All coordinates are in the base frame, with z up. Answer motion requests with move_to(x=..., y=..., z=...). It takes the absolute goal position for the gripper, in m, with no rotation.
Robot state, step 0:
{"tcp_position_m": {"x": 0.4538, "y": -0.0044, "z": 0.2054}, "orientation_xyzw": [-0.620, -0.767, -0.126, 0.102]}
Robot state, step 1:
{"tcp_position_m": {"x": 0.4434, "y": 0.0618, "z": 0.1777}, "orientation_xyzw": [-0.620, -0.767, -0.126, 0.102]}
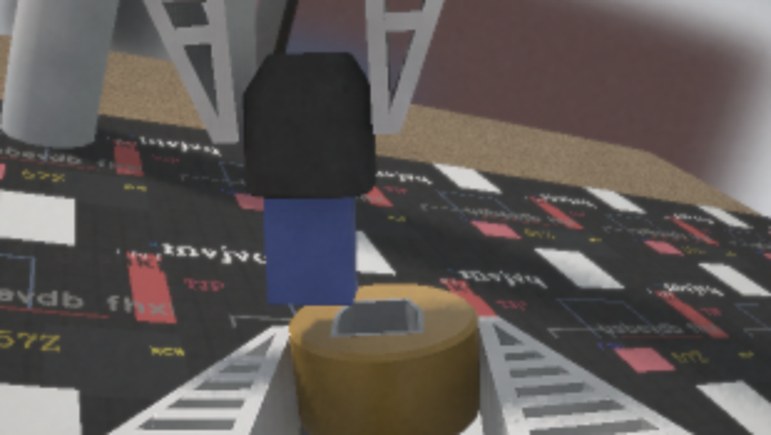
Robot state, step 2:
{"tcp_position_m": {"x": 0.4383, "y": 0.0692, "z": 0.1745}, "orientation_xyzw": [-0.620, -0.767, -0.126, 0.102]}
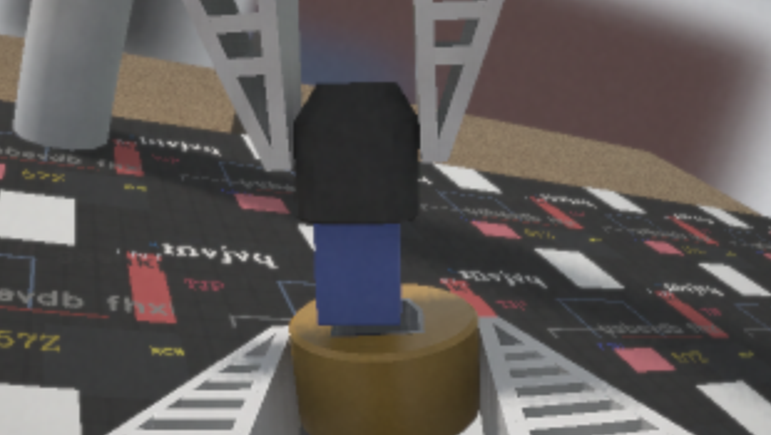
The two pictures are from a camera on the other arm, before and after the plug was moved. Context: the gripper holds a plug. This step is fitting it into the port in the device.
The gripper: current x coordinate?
0.4383 m
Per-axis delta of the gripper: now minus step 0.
{"x": -0.0155, "y": 0.0736, "z": -0.0309}
